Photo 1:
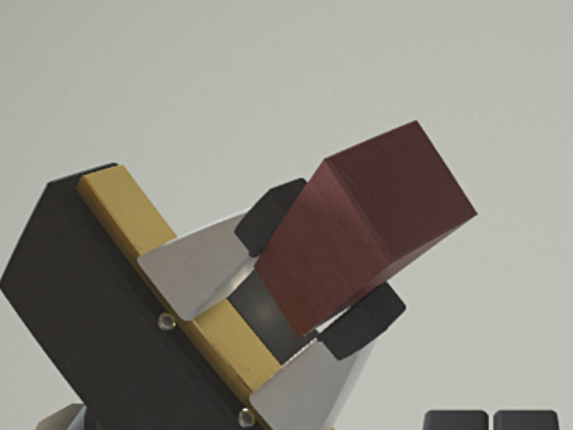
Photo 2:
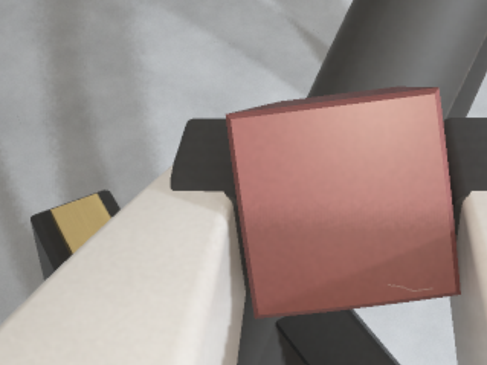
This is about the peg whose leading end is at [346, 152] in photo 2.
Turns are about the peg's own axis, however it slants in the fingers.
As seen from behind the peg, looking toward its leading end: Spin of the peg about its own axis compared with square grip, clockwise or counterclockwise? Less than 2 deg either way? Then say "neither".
Counterclockwise
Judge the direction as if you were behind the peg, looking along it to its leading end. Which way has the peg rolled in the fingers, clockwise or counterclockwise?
Counterclockwise
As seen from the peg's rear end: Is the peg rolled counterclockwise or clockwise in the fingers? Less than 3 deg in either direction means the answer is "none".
Counterclockwise
